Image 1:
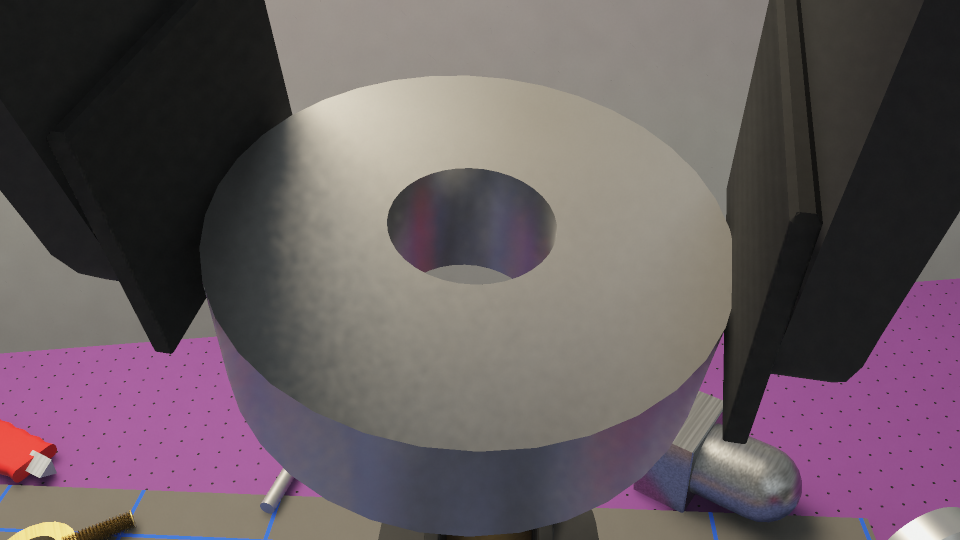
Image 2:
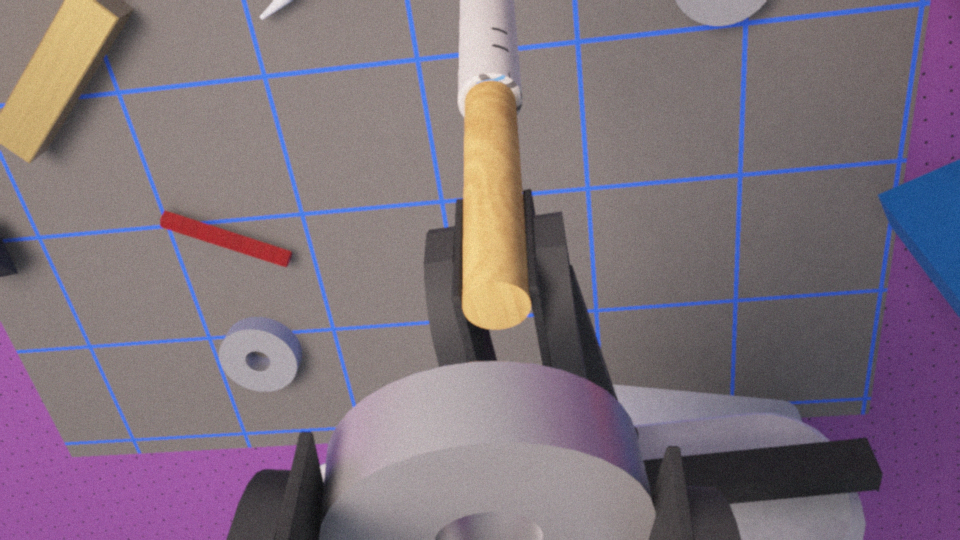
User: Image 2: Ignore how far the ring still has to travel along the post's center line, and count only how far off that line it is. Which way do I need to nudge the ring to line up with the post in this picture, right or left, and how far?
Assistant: Right, 2.1 mm
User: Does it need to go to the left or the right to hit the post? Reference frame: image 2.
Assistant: right
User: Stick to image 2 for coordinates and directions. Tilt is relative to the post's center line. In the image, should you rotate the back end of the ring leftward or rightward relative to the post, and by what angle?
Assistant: Leftward, 3.0°
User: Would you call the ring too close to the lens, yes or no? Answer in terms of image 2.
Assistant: No
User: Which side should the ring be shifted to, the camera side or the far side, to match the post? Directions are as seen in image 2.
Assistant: The camera side, 0.9 mm.
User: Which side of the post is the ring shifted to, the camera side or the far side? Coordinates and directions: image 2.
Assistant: The far side, 0.9 mm.
